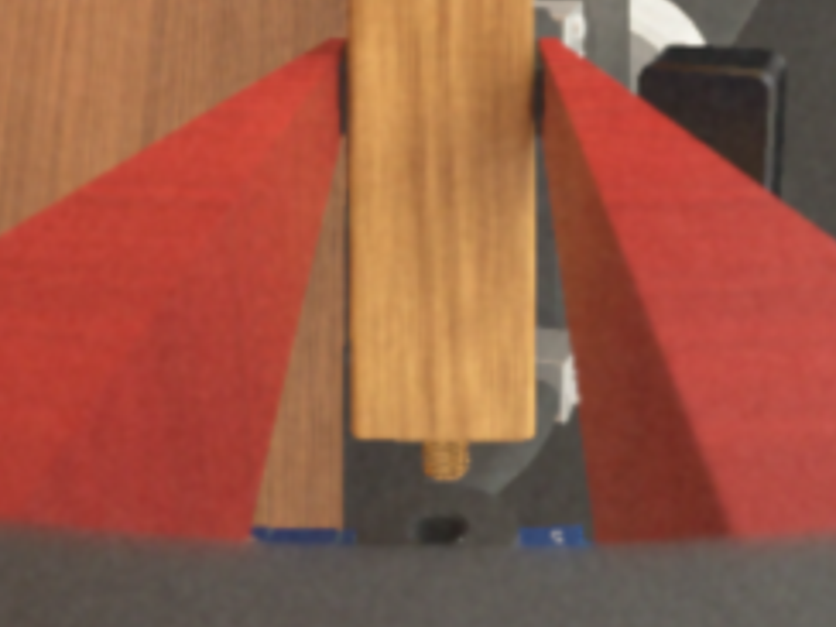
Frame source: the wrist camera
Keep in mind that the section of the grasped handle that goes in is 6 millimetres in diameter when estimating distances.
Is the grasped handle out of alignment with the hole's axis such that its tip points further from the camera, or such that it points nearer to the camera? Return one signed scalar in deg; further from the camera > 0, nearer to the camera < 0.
0.3

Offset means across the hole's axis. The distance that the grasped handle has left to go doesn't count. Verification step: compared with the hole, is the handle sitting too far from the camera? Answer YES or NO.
NO

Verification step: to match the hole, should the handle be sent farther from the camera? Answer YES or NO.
YES

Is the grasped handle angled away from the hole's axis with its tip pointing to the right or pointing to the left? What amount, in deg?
1.0° left

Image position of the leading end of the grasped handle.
(445, 469)

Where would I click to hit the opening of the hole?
(437, 527)

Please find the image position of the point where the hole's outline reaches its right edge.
(464, 526)

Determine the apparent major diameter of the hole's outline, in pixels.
54

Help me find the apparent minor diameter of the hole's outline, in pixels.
30

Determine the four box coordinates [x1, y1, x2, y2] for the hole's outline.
[410, 512, 464, 542]

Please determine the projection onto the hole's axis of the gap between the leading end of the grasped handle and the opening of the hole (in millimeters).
11.7

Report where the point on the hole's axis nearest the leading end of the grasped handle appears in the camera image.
(434, 459)

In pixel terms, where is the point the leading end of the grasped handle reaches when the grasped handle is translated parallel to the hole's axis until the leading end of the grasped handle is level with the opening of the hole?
(447, 537)

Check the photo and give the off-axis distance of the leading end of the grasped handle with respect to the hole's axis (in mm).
2.8
